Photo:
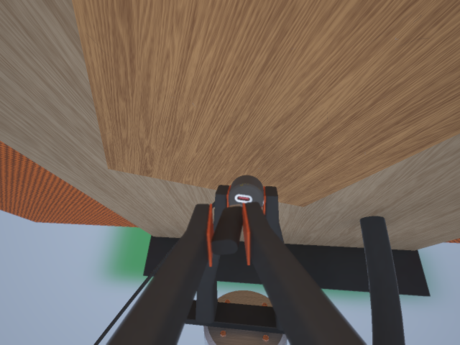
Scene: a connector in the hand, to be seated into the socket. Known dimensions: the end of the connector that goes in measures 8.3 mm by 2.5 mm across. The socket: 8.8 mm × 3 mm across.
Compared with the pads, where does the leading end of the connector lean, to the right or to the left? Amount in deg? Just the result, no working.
right, 11°
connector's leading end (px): (235, 206)
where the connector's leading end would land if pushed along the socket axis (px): (237, 198)
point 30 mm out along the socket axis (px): (240, 223)
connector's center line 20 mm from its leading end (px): (230, 223)
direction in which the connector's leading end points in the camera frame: [0.18, -0.35, 0.92]
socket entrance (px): (243, 198)
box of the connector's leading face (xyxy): [229, 203, 242, 208]
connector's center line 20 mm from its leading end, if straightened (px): (232, 224)

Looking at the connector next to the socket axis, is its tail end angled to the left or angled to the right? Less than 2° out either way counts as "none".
left

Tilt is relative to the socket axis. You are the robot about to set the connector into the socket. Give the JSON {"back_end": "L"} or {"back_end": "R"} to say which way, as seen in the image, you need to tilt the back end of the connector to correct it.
{"back_end": "R"}

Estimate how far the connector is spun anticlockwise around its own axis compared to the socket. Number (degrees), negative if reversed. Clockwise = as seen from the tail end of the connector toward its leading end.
20

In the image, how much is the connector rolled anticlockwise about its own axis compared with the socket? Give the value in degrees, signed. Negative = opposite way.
20

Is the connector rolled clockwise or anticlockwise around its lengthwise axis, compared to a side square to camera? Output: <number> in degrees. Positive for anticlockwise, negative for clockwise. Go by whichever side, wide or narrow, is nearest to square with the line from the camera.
29
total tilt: 3°
